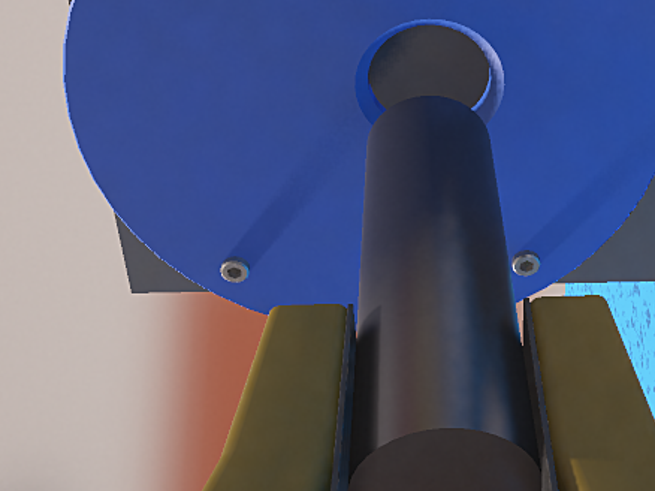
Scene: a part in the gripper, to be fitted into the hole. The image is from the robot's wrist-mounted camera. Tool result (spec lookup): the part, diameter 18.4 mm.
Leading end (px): (428, 148)
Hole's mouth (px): (429, 85)
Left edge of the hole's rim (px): (367, 88)
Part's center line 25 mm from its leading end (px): (434, 264)
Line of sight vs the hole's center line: 31°
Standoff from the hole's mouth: 8.9 mm
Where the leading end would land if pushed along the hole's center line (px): (427, 115)
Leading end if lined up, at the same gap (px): (430, 117)

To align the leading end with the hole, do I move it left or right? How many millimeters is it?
0.5 mm right

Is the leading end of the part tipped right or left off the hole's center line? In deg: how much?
1° left

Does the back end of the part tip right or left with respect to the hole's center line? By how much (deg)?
1° right

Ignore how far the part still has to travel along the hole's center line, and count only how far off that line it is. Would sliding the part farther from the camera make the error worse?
Yes

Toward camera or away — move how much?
5.4 mm toward the camera.
